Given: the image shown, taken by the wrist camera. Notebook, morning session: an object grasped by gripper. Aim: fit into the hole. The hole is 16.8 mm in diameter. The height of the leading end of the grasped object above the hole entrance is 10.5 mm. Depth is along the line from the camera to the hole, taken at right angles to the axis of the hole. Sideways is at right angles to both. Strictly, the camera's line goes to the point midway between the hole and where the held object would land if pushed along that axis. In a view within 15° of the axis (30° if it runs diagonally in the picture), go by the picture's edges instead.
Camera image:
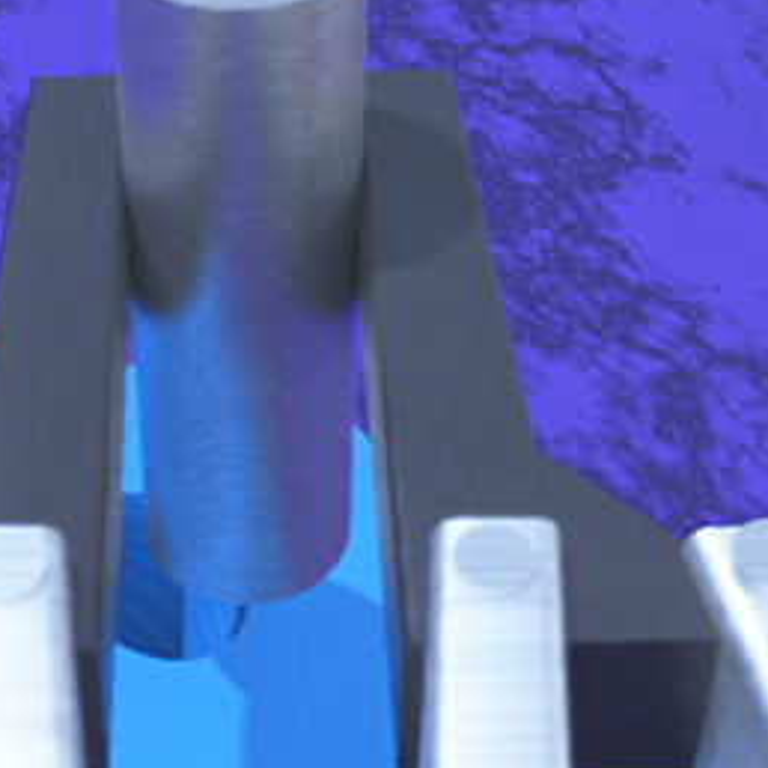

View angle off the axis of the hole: 43 deg
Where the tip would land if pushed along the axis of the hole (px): (199, 599)
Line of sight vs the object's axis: 40 deg
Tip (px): (248, 521)
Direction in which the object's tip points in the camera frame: [0.02, 0.78, 0.63]
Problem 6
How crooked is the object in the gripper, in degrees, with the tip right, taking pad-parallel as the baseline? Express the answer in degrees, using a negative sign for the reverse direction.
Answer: 0
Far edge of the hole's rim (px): (193, 512)
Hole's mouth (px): (154, 574)
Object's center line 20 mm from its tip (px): (245, 343)
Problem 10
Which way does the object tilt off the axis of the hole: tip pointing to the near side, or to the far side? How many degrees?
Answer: 10 deg to the far side
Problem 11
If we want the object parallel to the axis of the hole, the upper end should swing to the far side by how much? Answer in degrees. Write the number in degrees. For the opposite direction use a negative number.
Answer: 10
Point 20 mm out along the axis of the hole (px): (247, 419)
